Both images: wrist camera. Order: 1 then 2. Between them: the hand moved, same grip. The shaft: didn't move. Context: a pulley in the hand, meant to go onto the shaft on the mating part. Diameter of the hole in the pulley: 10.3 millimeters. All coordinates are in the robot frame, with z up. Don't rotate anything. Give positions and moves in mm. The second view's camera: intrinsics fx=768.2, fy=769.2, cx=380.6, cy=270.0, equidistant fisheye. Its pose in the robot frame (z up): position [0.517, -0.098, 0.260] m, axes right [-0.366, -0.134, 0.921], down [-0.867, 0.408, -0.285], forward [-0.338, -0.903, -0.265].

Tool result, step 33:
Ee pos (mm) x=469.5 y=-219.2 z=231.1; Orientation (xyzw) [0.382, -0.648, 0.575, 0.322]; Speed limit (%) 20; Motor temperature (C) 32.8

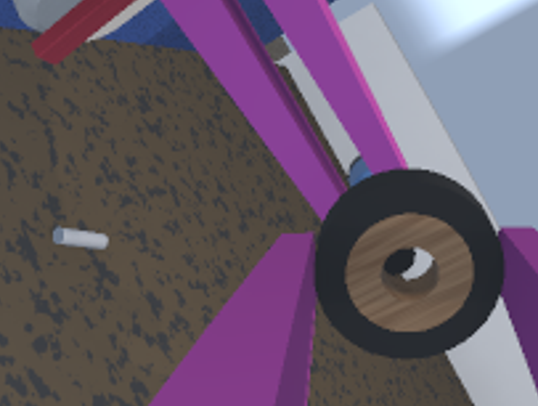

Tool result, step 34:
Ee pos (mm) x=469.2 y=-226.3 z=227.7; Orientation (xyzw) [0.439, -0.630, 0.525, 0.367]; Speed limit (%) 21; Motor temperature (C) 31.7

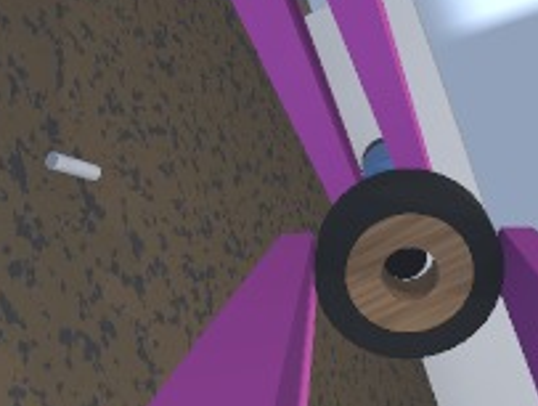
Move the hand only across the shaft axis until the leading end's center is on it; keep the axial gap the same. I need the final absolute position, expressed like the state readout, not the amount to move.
x=467.5 y=-226.2 z=227.0
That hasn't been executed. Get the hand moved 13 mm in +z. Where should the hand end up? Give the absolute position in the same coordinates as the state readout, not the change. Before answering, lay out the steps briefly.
Now at x=469.2 y=-226.3 z=227.7
Move by x=0.0 y=0.0 z=13.0
x: 469.2 + 0.0 = 469.2
y: -226.3 + 0.0 = -226.3
z: 227.7 + 13.0 = 240.7
=> x=469.2 y=-226.3 z=240.7
